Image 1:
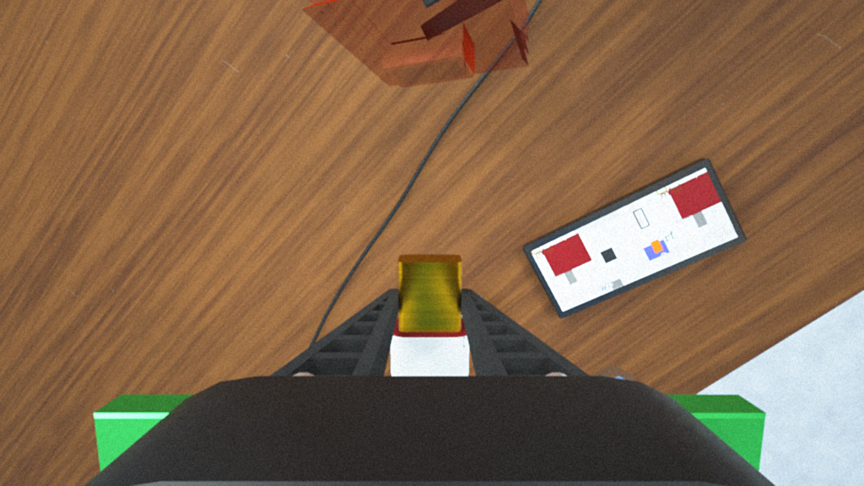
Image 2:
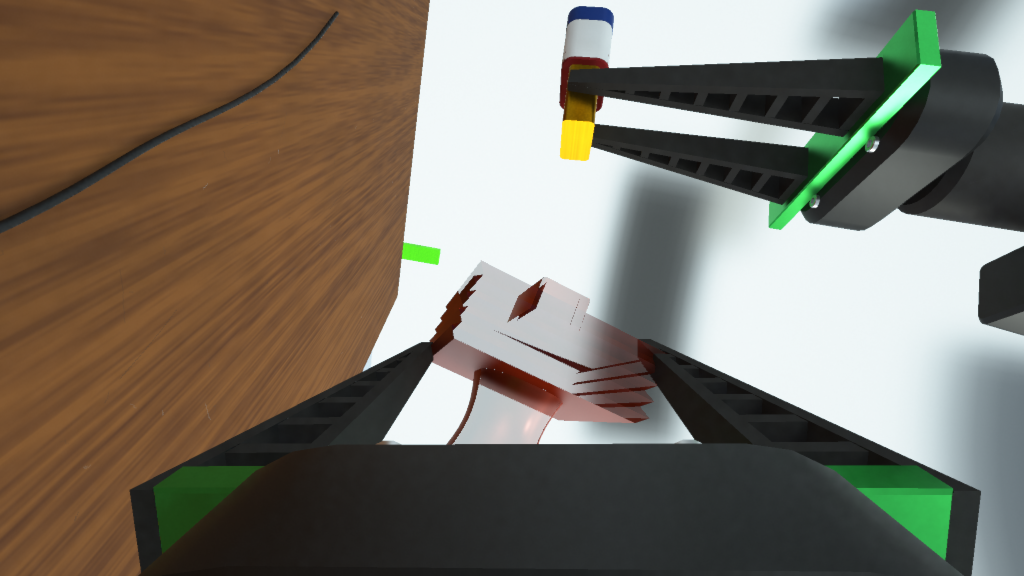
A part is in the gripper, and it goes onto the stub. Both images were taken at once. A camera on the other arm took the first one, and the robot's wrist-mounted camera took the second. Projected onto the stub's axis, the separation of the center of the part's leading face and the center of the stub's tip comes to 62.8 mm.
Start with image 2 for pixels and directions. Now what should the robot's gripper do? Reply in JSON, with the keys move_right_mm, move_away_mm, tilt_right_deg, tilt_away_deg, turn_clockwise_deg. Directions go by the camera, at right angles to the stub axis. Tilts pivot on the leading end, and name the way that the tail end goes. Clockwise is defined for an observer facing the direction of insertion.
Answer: {"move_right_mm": 1.8, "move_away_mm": -0.4, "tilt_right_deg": 13, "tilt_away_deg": 1, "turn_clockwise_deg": -21}

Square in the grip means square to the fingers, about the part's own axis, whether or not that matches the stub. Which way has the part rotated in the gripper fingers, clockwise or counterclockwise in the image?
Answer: Clockwise

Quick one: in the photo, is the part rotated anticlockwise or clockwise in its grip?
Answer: It's rotated clockwise in its grip.

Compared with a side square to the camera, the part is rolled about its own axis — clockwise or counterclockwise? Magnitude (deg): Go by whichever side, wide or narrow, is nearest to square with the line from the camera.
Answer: clockwise, 15 degrees
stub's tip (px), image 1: [429, 258]
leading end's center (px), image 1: [428, 73]
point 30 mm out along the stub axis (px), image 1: [429, 173]
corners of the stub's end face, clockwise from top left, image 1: [399, 254], [460, 254], [462, 262], [397, 262]
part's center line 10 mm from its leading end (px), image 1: [429, 43]
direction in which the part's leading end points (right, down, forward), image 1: [-0.02, 1.00, -0.02]
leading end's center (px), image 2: [552, 297]
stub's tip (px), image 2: [576, 141]
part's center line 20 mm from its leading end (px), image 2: [530, 353]
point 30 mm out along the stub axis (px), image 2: [567, 211]
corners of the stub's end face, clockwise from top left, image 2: [562, 119], [595, 122], [588, 161], [559, 158]
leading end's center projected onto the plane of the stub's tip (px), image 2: [571, 141]
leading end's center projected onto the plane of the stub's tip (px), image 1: [428, 257]

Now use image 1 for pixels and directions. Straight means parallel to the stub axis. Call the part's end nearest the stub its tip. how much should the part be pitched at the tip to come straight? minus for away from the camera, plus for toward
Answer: -13°

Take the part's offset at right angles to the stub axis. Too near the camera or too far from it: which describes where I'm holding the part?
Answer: Too far from it.

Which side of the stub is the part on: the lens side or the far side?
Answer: the far side
